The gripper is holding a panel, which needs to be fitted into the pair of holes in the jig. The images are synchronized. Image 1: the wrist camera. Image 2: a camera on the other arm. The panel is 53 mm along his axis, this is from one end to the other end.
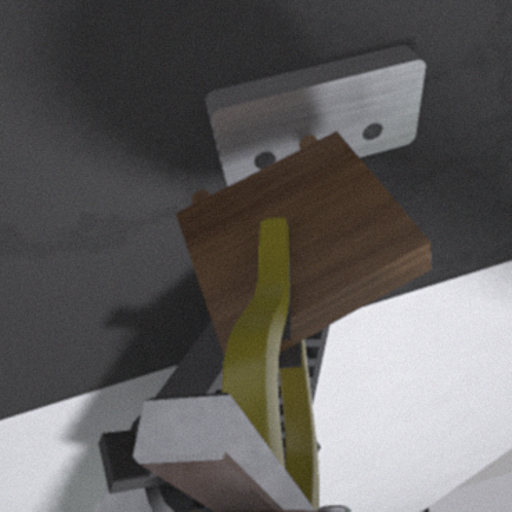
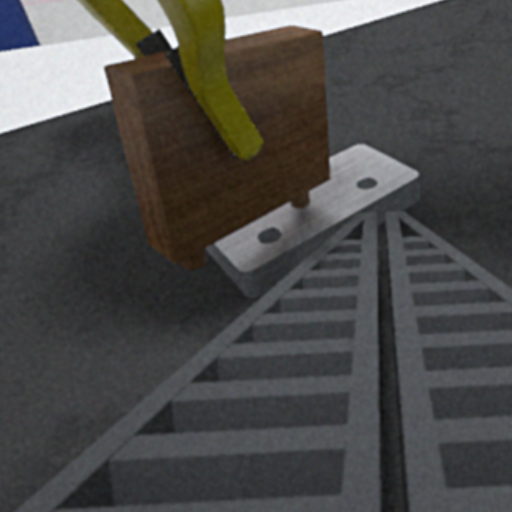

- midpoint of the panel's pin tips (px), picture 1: (254, 168)
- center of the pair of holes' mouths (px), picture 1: (319, 146)
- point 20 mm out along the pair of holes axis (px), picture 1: (343, 188)
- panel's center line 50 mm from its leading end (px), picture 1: (328, 298)
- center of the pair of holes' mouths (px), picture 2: (321, 207)
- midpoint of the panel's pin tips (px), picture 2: (252, 231)
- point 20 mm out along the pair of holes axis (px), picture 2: (311, 151)
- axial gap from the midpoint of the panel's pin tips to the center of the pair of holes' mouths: 3.3 mm
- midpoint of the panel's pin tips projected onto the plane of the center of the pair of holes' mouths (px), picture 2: (255, 240)
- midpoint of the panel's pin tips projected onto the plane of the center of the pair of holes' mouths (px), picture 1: (251, 161)
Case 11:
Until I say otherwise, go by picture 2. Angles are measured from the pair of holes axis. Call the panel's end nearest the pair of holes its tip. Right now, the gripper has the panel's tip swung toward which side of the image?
Left
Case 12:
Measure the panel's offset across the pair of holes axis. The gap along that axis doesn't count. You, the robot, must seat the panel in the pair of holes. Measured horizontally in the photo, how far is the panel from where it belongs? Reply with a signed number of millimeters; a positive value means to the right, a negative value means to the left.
-20.9 mm
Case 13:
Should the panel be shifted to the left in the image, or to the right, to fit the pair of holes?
It should be shifted to the right.
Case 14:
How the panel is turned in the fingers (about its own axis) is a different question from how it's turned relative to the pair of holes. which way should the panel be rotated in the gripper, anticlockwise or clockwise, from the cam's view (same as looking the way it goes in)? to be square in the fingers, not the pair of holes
clockwise
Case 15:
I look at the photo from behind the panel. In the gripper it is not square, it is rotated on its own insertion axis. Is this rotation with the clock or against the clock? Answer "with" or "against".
against
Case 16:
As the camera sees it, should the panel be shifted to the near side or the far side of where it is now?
the far side
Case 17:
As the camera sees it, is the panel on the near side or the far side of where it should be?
the near side
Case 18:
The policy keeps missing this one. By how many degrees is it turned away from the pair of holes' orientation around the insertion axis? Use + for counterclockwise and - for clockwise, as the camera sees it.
11°
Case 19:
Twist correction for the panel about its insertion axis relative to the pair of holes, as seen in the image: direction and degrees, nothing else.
clockwise 11°
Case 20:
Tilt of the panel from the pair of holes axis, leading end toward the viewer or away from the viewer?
toward
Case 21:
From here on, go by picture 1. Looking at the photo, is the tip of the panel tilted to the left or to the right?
To the left.
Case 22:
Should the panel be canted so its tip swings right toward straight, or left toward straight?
Right
